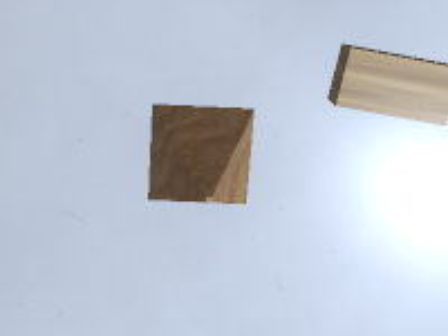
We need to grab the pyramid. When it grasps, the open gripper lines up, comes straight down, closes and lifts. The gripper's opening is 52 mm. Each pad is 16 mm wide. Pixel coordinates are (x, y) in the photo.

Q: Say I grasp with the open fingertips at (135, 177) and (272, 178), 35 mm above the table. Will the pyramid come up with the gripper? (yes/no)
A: yes
